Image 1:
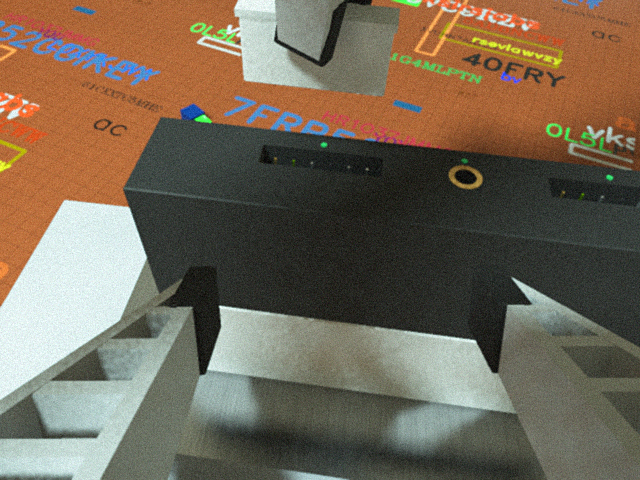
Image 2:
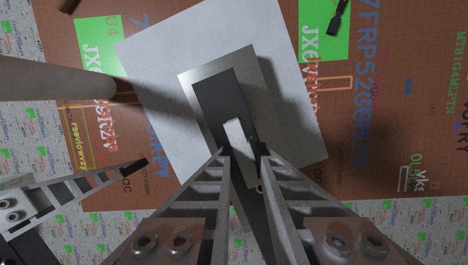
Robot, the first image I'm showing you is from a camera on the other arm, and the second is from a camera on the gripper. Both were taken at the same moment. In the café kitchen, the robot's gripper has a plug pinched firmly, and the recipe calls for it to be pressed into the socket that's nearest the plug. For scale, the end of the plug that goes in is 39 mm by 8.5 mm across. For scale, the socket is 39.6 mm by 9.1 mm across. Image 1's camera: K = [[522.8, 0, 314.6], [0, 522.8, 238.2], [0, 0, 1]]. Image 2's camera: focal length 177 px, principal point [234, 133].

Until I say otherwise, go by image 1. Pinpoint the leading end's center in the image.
[315, 80]
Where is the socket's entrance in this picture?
[321, 160]
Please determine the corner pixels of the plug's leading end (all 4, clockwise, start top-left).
[250, 64], [385, 79], [383, 97], [243, 81]
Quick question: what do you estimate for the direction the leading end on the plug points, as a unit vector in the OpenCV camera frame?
[-0.03, 0.64, 0.77]
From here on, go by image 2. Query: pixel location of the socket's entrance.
[243, 140]
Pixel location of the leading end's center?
[242, 145]
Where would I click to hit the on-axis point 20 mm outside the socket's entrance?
[243, 146]
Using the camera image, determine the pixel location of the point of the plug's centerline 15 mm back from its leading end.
[243, 152]
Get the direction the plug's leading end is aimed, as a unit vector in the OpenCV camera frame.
[0.03, -0.19, 0.98]
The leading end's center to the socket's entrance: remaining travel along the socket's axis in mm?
28.9 mm
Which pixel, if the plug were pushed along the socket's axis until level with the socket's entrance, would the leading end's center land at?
[242, 137]
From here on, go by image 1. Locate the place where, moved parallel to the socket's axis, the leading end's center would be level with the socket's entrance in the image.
[312, 158]
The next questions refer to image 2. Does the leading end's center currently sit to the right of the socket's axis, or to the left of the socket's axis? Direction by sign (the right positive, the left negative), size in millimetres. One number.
-0.9
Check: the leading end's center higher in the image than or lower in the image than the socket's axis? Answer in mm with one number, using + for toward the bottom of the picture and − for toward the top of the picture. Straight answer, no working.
-2.8
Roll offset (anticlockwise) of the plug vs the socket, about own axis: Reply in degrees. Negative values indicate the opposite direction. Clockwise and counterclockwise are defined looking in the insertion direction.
-1
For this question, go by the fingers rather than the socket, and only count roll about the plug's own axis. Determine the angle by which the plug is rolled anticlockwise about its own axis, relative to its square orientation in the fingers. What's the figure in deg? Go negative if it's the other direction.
20
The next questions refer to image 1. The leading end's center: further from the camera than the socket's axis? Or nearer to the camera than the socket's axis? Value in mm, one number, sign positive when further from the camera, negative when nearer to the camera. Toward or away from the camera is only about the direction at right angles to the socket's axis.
0.5
